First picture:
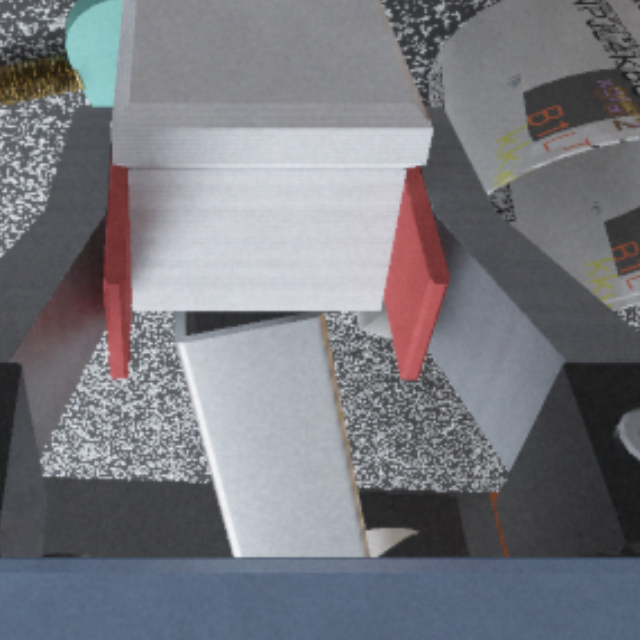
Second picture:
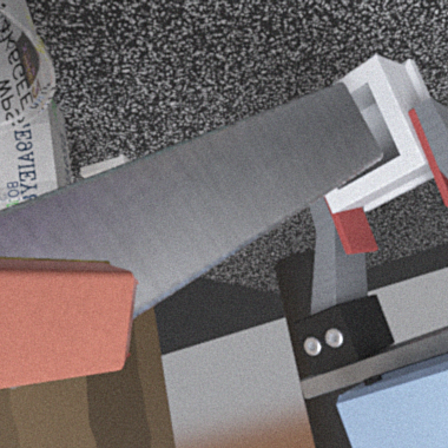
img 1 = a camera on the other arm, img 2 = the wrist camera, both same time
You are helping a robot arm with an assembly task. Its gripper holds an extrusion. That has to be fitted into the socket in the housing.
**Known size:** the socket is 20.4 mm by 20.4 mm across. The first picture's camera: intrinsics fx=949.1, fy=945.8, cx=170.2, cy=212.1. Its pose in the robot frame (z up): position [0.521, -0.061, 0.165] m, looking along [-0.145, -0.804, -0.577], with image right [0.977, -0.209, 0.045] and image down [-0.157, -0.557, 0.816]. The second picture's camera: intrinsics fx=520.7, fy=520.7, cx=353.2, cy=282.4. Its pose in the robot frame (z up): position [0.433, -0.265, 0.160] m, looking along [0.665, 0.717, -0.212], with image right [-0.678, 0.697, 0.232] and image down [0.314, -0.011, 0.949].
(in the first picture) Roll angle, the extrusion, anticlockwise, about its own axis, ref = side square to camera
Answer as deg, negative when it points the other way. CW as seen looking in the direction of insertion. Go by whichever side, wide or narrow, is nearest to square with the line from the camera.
3
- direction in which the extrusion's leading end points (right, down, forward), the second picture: [0.51, -0.48, 0.72]
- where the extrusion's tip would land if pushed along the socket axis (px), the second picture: (352, 138)
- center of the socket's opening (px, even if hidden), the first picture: (248, 236)
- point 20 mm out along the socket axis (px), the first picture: (241, 342)
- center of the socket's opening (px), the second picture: (352, 138)
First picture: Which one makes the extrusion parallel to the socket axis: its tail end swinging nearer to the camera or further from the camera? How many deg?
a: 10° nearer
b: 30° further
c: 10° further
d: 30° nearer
c
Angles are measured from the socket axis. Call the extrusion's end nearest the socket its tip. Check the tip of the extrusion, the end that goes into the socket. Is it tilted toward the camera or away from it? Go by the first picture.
Away from it
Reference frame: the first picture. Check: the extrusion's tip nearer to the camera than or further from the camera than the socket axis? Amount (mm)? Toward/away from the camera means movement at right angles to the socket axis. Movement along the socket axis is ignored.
0 mm
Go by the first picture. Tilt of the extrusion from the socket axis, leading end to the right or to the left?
left
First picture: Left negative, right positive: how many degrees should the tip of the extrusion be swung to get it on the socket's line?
14°
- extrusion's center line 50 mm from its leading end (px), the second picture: (184, 215)
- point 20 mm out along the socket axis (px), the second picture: (314, 137)
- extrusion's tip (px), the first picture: (243, 291)
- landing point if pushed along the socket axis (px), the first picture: (247, 236)
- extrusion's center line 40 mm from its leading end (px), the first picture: (293, 505)
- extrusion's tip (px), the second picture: (335, 137)
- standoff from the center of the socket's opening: 10 mm
